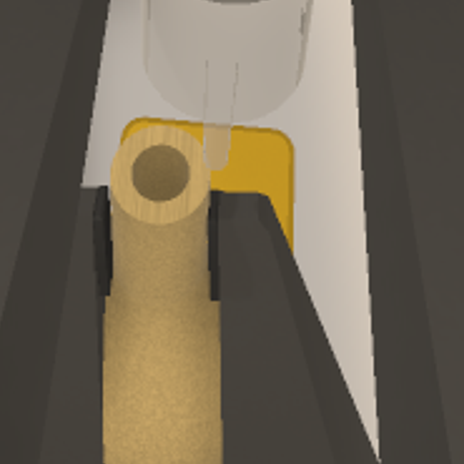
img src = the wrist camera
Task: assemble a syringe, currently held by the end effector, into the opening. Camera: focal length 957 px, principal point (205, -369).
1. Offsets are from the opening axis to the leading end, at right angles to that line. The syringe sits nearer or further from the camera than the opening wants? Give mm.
Nearer, 0.8 mm.
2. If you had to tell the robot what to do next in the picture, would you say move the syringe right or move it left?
I'd say move it left.
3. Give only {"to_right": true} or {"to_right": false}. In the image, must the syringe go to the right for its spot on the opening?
{"to_right": false}
